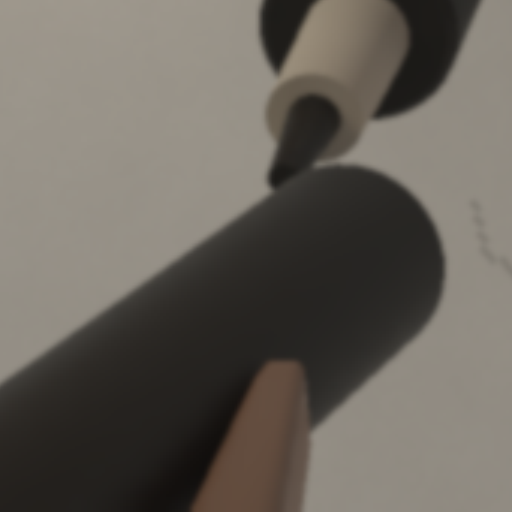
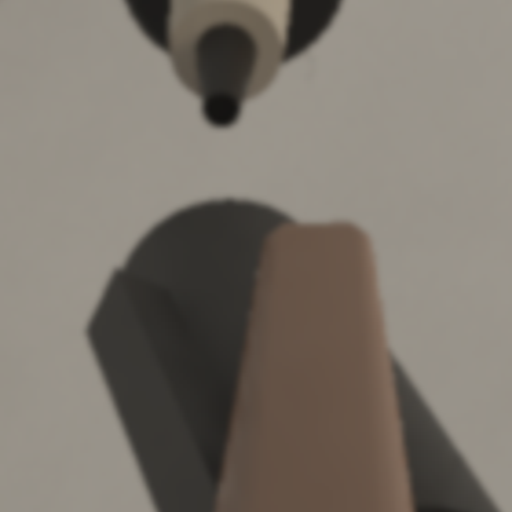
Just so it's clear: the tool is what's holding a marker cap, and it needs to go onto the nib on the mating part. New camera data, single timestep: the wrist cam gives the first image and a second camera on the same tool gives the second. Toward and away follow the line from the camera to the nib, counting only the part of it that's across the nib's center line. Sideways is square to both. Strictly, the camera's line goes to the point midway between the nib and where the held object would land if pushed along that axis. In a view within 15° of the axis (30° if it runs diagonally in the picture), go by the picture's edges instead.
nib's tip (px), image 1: (283, 179)
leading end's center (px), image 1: (351, 259)
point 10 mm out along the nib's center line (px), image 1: (236, 272)
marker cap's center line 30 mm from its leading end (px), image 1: (58, 495)
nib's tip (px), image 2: (221, 110)
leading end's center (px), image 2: (224, 306)
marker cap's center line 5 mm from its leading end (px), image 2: (240, 336)
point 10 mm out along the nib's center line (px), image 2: (214, 198)
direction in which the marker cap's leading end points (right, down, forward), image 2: [-0.17, -0.24, 0.96]
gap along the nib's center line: 9.3 mm
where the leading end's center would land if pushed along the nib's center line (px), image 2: (230, 221)
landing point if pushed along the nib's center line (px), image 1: (389, 174)
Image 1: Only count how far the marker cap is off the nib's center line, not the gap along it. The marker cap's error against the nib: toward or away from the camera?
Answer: Toward
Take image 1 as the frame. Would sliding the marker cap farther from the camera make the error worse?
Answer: No
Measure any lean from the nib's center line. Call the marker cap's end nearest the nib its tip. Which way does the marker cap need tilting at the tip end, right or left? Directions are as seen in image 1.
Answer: Left
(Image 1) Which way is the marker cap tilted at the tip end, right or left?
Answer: Right
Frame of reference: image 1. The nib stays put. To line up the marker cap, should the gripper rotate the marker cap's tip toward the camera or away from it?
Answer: Rotate the tip 4.7° toward the camera.
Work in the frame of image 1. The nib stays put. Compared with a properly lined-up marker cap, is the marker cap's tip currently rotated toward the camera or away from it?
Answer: The tip is rotated 4.7° away from the camera.
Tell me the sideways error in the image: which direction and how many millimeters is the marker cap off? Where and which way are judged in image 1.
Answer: Right, 5.0 mm
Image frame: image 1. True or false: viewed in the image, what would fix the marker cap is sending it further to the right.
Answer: False
